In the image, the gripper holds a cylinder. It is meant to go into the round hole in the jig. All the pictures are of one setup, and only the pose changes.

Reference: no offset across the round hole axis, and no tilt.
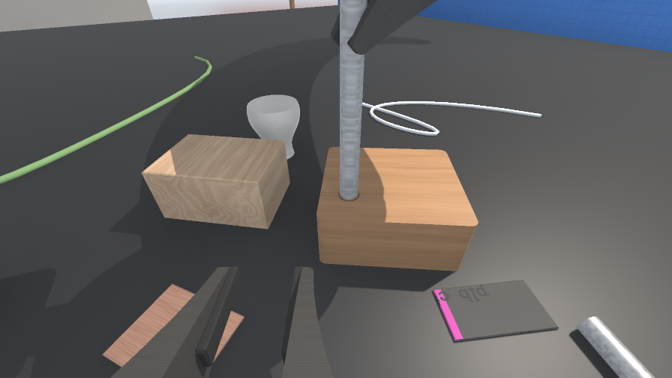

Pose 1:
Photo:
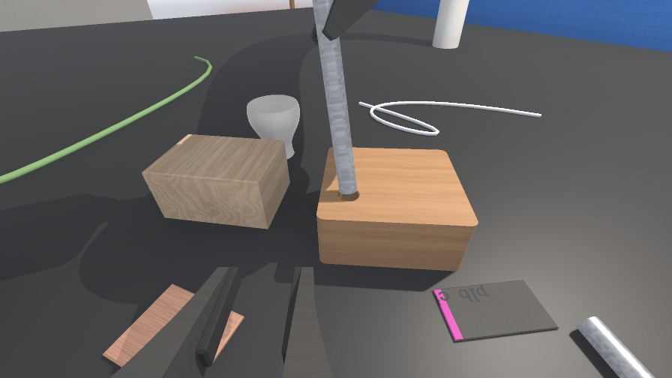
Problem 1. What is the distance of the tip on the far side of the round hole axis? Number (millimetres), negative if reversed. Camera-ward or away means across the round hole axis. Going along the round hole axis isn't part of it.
-0.3
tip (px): (348, 190)
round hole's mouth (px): (348, 194)
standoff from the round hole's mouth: 2.2 mm

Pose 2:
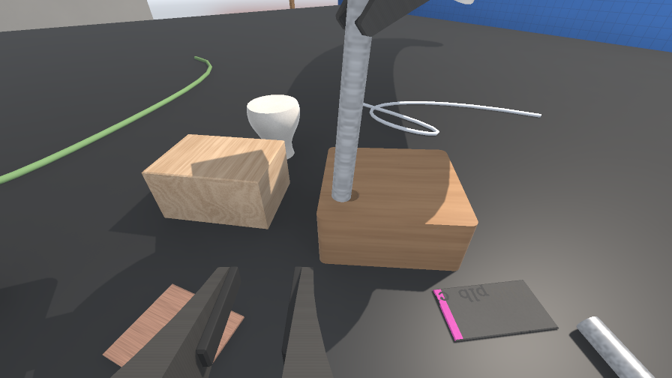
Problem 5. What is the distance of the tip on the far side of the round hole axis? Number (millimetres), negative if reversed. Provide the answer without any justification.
-8.5
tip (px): (341, 196)
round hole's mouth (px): (348, 194)
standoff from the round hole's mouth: 5.9 mm

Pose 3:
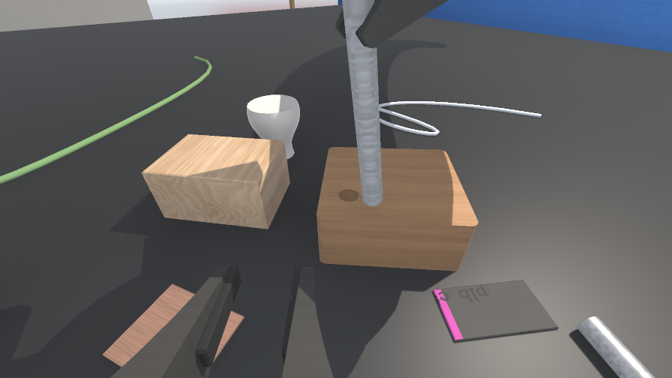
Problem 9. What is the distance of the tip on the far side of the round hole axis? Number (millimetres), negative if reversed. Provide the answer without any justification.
-9.4
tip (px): (372, 199)
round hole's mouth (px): (348, 194)
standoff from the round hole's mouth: 5.9 mm

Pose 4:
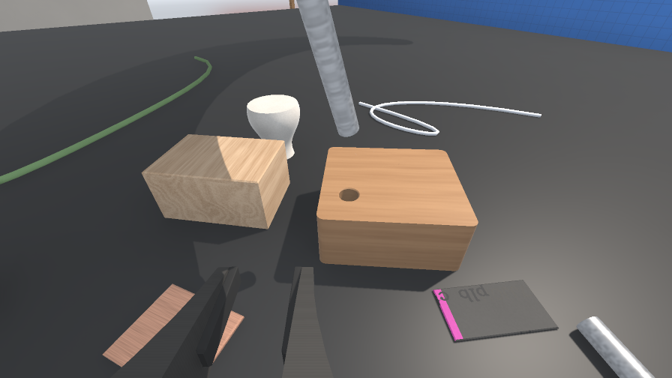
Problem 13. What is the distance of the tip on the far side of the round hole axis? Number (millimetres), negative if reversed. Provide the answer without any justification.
-2.5
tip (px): (348, 129)
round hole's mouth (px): (348, 194)
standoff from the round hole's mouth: 31.9 mm

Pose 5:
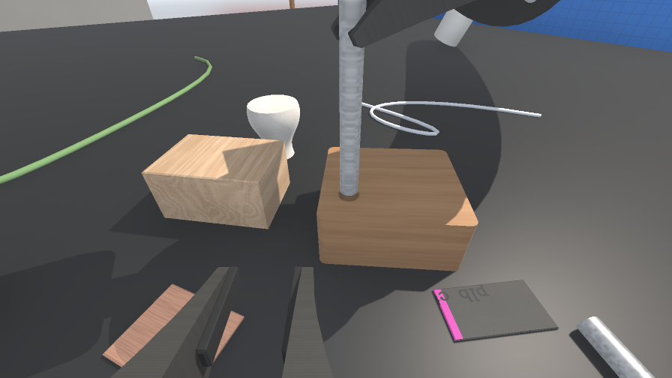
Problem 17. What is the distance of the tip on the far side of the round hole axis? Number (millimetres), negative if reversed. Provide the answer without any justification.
0.0
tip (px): (348, 190)
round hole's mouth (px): (348, 194)
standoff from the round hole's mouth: 2.4 mm

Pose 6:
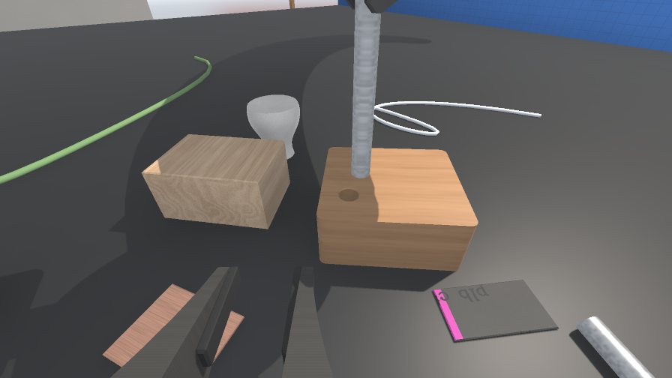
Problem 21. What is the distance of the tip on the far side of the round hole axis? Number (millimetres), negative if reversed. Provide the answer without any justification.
2.2
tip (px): (360, 172)
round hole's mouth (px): (348, 194)
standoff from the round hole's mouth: 10.1 mm

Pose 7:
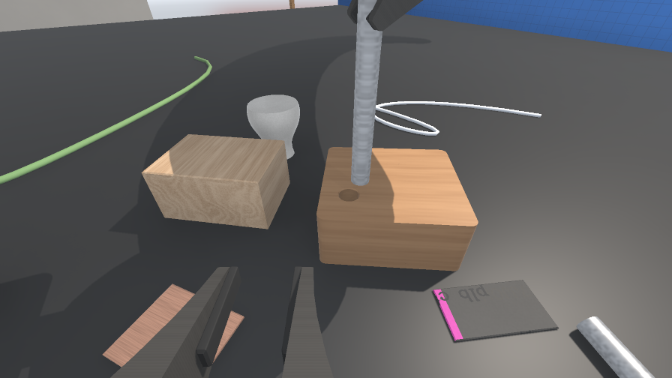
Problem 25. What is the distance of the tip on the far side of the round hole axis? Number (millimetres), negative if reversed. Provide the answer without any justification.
2.4
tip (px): (360, 180)
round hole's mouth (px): (348, 194)
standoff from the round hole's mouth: 6.2 mm
